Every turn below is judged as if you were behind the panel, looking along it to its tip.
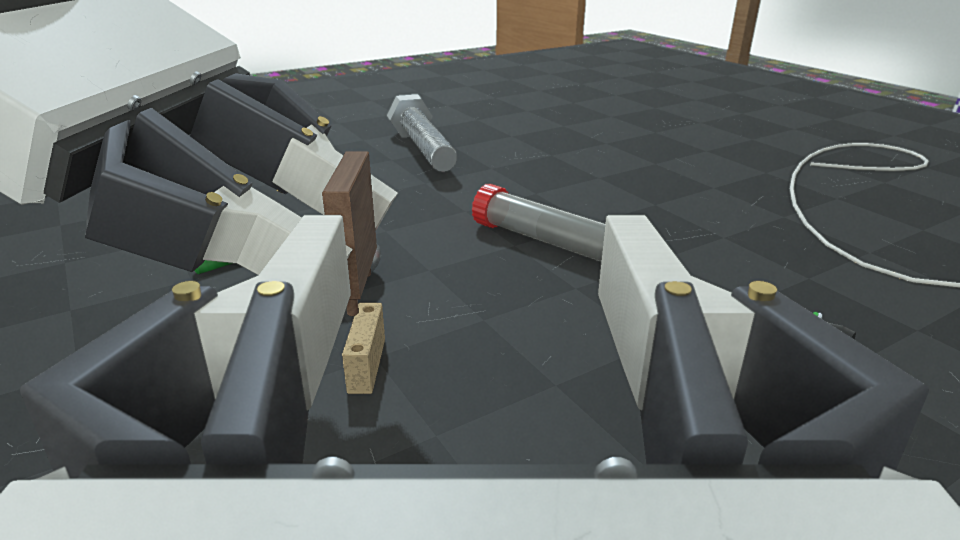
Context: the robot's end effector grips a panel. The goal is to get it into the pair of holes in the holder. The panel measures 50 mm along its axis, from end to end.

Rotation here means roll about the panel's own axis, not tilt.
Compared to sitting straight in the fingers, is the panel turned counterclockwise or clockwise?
Counterclockwise
